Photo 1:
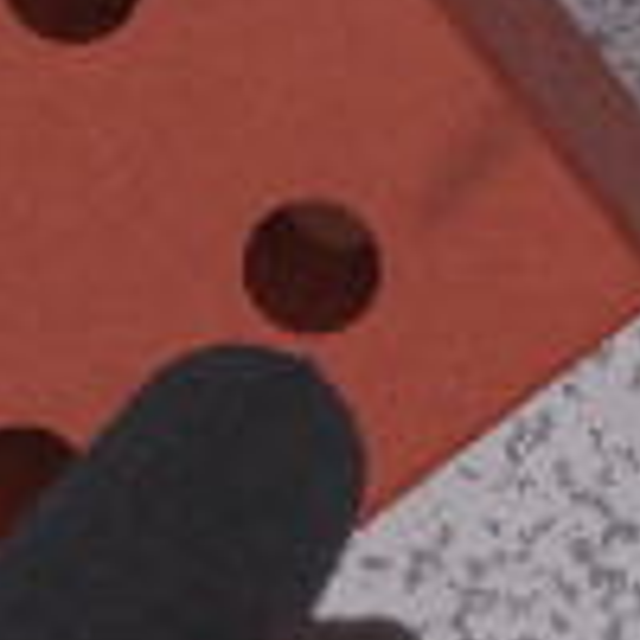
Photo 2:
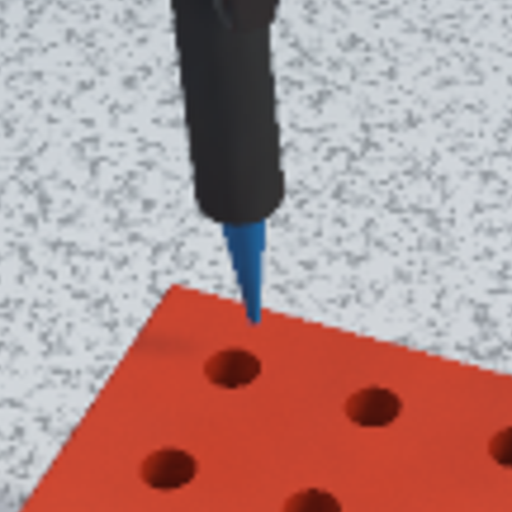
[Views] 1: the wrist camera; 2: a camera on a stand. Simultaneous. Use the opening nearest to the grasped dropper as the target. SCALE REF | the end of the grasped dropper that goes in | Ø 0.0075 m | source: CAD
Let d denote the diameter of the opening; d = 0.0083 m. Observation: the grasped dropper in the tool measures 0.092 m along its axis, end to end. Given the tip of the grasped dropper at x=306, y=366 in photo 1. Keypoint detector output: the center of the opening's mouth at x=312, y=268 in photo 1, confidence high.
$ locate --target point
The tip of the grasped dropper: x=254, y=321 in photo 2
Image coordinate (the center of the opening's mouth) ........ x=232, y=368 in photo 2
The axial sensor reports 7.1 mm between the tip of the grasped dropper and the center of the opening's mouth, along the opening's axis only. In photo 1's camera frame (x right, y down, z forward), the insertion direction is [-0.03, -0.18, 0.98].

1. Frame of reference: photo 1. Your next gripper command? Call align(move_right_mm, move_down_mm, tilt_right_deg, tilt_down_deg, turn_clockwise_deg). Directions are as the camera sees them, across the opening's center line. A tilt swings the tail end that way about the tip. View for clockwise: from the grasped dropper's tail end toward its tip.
align(-0.3, -4.1, 2, 3, 0)
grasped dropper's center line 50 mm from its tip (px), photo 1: x=146, y=610
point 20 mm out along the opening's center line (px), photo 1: x=276, y=352
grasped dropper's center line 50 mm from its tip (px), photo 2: x=225, y=61
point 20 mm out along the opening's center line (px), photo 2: x=225, y=265
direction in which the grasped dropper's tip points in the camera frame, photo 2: [0.06, 0.65, 0.76]
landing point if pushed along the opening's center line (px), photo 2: x=256, y=357
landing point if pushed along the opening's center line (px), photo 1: x=318, y=336

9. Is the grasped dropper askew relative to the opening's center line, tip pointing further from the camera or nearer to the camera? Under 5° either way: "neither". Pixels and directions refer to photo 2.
neither

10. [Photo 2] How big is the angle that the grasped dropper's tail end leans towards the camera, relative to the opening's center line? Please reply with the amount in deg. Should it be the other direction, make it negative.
3

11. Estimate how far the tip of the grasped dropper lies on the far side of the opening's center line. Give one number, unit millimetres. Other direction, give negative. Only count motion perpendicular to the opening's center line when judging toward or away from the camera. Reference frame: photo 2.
2.0

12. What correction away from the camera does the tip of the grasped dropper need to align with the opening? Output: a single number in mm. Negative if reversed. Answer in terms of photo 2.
-2.0
